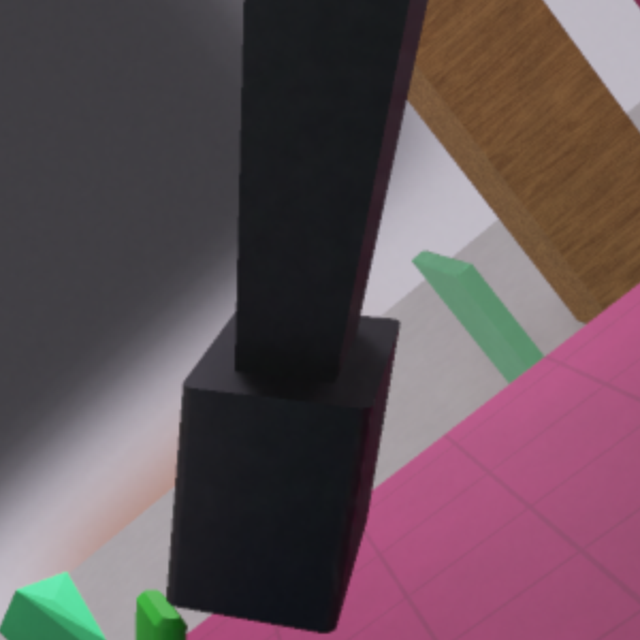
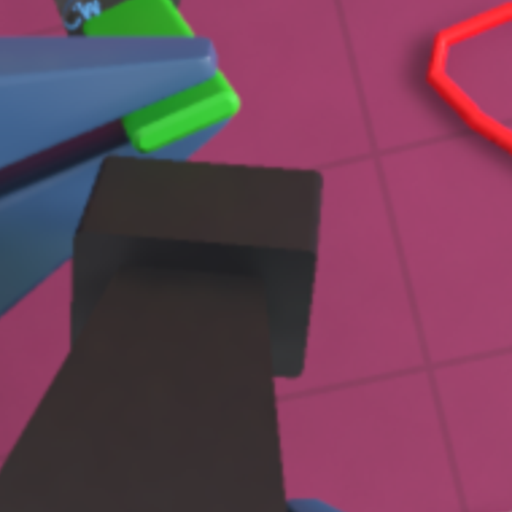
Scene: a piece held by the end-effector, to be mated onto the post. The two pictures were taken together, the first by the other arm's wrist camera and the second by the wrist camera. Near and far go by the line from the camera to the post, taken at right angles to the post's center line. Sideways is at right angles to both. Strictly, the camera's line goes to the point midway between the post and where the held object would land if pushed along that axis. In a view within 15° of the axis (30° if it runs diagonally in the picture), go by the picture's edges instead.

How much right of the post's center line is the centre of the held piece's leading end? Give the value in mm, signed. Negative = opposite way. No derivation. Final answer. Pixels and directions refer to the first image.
9.7
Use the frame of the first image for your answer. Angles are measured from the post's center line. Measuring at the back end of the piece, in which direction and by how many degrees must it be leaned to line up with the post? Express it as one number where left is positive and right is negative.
+3°
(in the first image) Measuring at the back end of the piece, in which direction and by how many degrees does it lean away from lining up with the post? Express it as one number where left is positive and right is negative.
-3°
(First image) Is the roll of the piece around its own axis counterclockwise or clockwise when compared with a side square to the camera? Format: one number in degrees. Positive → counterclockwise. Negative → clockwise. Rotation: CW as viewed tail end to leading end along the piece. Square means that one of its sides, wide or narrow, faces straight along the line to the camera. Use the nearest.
-7
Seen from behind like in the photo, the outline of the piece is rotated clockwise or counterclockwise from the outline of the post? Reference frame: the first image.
clockwise
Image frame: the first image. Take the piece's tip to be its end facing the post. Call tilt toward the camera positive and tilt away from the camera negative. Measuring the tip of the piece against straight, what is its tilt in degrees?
-15°
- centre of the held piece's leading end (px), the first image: [272, 559]
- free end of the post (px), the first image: [160, 603]
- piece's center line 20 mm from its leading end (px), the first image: [299, 340]
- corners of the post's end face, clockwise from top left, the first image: [143, 589], [158, 589], [180, 617], [163, 618]
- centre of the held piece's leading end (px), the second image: [206, 222]
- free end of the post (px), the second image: [186, 124]
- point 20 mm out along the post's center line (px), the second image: [219, 183]
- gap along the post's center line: 4.3 mm
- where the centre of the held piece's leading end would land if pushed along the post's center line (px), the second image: [200, 209]
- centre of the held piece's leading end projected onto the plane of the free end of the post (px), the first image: [269, 606]
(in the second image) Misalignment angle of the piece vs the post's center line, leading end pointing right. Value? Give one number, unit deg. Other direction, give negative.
15
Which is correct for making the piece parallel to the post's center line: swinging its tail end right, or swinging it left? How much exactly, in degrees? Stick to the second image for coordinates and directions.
15° right
